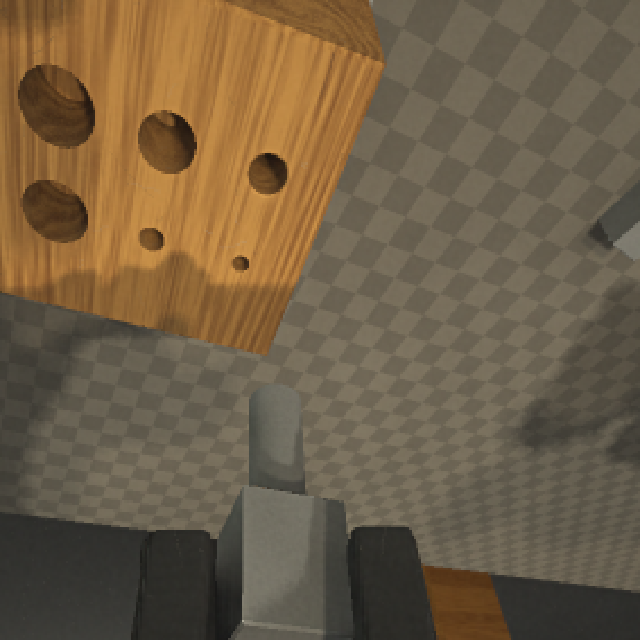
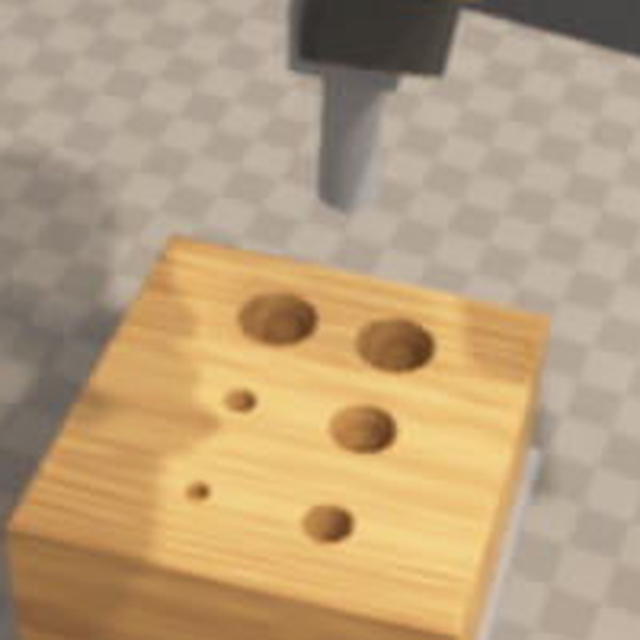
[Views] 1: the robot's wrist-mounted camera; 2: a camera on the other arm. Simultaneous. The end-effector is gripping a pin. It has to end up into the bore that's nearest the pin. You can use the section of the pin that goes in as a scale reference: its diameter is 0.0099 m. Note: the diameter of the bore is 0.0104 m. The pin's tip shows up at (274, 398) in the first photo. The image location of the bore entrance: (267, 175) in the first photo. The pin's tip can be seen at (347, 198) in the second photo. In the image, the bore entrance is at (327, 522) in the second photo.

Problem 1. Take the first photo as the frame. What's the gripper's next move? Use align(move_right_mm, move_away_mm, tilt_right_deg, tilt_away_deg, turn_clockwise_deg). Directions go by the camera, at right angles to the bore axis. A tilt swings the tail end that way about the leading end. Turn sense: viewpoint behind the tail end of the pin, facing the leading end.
align(-0.1, 0.1, 0, 0, 0)
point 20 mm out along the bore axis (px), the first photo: (268, 219)
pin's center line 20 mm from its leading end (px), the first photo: (276, 481)
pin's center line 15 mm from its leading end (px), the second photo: (351, 123)
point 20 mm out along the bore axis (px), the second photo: (331, 451)
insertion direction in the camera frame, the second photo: [-0.09, 0.73, 0.68]
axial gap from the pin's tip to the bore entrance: 80 mm
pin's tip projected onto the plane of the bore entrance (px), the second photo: (328, 522)
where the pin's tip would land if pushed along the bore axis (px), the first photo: (268, 175)
